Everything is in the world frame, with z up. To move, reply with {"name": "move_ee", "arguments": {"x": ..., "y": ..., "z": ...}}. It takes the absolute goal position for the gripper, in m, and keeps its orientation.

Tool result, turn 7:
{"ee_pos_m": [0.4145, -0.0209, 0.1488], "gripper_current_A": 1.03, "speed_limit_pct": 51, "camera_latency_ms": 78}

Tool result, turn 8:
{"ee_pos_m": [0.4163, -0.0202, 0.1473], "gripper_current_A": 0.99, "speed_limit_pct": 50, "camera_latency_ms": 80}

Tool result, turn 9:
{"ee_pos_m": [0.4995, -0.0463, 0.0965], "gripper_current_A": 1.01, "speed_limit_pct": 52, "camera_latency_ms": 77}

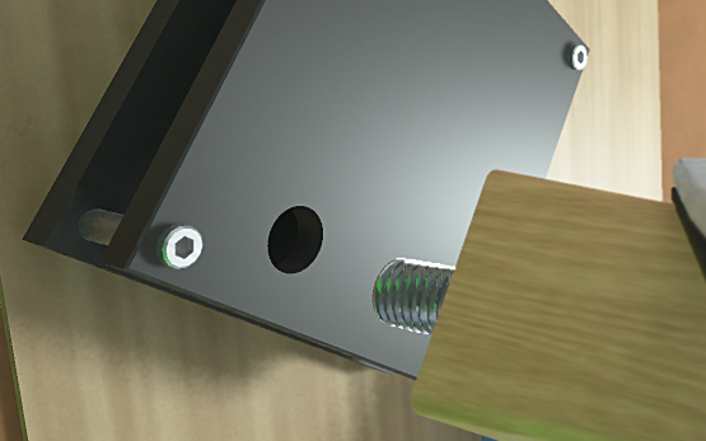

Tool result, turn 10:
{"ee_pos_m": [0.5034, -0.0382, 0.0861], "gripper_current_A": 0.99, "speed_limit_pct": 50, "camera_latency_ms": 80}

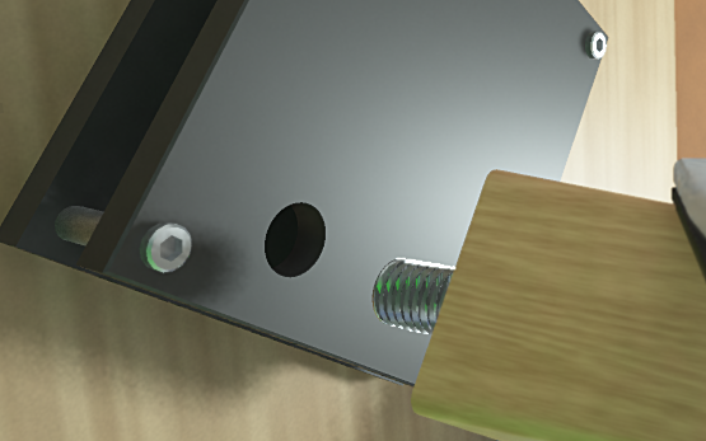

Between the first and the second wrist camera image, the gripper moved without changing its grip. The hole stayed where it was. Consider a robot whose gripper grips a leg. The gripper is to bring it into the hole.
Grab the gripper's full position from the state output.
[0.5034, -0.0382, 0.0861]
